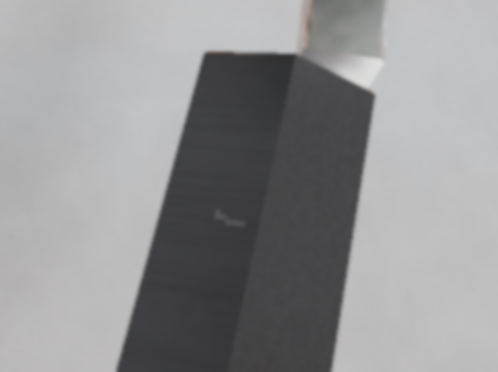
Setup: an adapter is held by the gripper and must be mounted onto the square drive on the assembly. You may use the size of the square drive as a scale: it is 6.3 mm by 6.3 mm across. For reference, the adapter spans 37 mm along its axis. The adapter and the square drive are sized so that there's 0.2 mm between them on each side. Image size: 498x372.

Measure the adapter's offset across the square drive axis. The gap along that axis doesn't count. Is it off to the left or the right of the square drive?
left

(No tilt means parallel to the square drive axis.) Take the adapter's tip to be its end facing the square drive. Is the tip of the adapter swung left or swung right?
It's swung right.

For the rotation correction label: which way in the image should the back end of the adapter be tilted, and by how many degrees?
Right, 4.9°

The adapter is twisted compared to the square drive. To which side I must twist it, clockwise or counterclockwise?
Clockwise
